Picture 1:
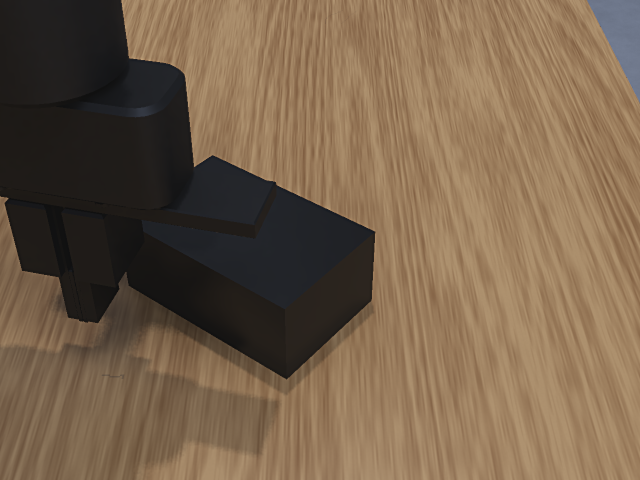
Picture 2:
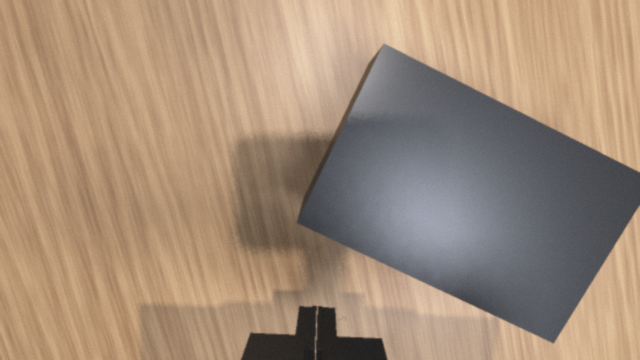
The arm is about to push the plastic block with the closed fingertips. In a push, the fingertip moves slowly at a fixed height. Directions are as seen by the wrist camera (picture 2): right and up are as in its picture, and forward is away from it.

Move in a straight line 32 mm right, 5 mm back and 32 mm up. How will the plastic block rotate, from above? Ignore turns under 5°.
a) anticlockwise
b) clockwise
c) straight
c

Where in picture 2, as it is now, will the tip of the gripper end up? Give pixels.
(424, 230)

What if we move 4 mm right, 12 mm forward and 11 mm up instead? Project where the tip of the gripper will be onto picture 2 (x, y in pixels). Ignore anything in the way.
(328, 286)

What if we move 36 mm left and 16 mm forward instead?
(214, 314)
